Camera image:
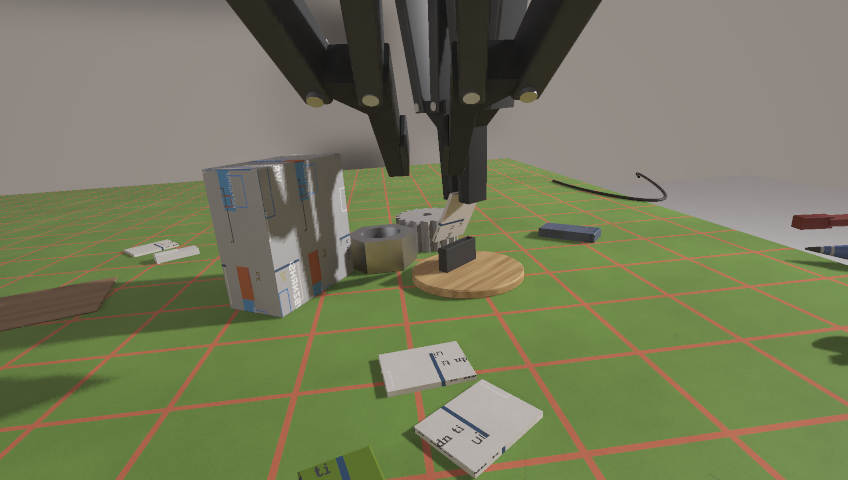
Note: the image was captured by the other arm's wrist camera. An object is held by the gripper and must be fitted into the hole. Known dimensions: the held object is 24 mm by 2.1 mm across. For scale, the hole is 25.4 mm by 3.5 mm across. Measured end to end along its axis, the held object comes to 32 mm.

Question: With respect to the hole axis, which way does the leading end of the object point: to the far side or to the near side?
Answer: far side
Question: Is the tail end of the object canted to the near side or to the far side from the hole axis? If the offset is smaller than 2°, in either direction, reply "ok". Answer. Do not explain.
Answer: near side
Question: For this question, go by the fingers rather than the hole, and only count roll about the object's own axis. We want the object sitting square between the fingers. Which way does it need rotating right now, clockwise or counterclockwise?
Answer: It needs rotating clockwise, by 7°.
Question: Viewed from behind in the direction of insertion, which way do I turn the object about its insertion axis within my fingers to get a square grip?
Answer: Clockwise
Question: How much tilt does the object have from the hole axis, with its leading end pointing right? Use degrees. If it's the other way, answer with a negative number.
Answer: -21
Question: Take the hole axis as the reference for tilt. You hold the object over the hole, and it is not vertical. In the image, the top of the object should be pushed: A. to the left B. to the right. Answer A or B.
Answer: A
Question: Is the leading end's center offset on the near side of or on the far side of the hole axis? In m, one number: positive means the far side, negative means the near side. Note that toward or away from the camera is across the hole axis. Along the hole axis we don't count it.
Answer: 0.0007
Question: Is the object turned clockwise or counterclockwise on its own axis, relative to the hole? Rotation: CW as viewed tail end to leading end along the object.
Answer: clockwise
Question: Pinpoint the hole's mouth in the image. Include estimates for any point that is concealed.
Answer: [457, 242]
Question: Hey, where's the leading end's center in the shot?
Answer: [448, 237]
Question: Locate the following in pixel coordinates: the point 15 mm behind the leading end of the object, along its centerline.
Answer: [456, 216]
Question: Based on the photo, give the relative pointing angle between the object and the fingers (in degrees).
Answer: 28°
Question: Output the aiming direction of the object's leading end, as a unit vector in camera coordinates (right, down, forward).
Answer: [-0.28, 0.77, 0.57]
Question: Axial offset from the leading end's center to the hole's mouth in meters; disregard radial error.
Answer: 0.0031 m
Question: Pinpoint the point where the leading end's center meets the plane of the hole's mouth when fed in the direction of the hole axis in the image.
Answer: [448, 242]
